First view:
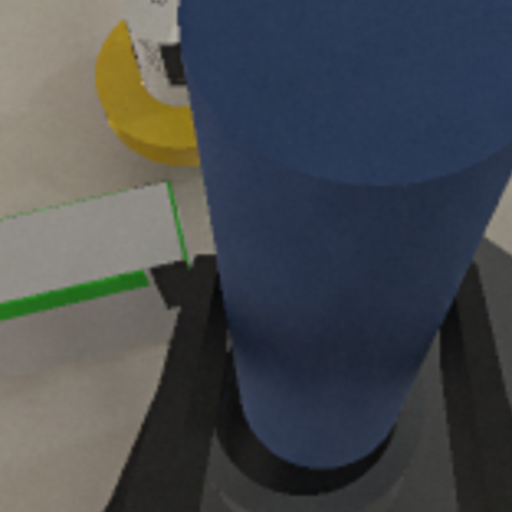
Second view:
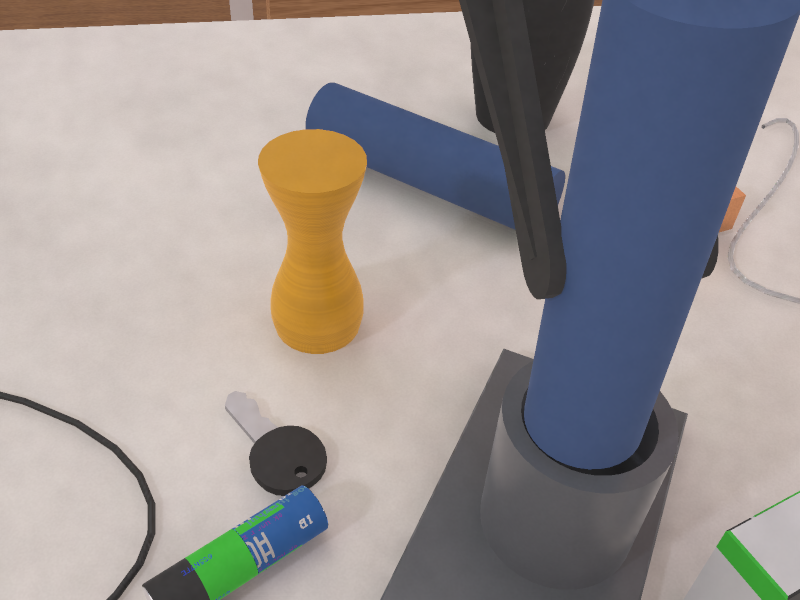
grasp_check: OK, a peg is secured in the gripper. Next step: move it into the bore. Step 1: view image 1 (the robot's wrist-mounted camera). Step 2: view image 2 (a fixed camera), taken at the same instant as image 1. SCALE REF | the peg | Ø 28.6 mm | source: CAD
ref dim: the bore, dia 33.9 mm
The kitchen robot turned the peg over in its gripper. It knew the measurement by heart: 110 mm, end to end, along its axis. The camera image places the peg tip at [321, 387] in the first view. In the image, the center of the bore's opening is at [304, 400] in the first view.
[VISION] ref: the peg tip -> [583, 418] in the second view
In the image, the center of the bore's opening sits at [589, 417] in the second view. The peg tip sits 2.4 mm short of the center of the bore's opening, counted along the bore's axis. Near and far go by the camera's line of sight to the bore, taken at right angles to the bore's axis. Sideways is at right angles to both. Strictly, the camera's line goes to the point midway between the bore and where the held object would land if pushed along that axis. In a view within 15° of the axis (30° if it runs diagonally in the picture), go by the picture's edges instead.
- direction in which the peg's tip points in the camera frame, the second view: [-0.01, 0.70, 0.72]
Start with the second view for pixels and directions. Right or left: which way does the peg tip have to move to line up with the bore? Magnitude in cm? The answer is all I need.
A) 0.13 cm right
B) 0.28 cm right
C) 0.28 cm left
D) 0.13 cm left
A
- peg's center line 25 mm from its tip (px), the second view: [601, 351]
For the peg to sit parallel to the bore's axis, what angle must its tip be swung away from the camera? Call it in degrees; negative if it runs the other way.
-1.6
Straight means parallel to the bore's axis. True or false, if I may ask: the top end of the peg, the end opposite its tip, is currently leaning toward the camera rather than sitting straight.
True
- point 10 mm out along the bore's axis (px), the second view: [598, 391]
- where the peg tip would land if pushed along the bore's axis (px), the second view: [581, 424]
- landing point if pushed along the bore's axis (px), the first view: [321, 391]
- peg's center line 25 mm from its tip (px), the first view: [326, 346]
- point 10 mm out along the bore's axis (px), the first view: [303, 387]
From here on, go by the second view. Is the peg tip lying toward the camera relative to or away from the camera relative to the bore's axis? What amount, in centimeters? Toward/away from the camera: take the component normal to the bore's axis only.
0.32 cm toward
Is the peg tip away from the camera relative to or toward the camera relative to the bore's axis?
toward
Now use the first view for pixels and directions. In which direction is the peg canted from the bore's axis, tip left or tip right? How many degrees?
2.2° left
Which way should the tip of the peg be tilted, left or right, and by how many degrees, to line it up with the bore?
Right, 2.2 degrees
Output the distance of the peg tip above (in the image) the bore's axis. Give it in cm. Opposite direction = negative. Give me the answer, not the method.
0.18
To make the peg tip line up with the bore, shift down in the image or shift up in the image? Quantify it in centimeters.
0.18 cm down
